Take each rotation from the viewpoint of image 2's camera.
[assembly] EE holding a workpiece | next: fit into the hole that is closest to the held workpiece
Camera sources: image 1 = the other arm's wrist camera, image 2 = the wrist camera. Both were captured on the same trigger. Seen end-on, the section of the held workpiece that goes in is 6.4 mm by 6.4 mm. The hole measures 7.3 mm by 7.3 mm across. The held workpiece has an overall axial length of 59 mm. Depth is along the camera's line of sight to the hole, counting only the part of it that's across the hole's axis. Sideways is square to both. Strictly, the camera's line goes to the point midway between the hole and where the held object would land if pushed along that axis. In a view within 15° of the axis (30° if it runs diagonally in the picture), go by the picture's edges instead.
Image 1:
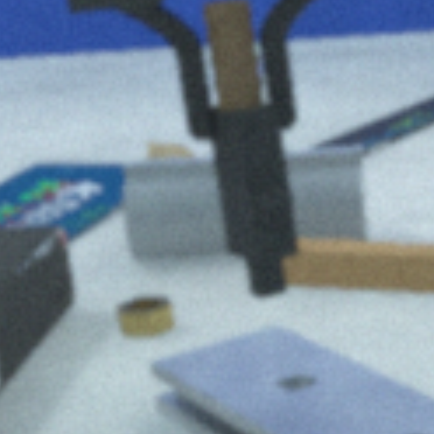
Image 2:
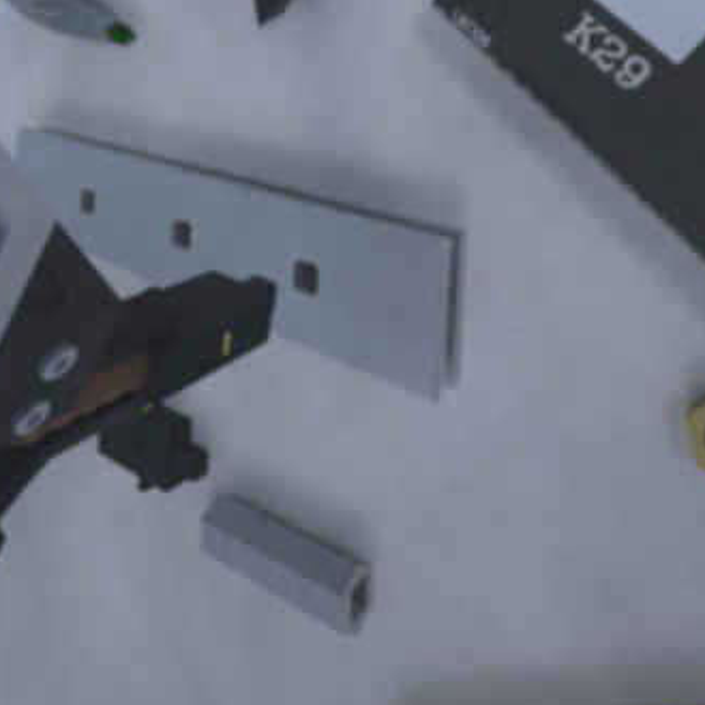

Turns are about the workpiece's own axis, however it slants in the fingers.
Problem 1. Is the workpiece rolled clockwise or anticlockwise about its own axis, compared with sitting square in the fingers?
Anticlockwise
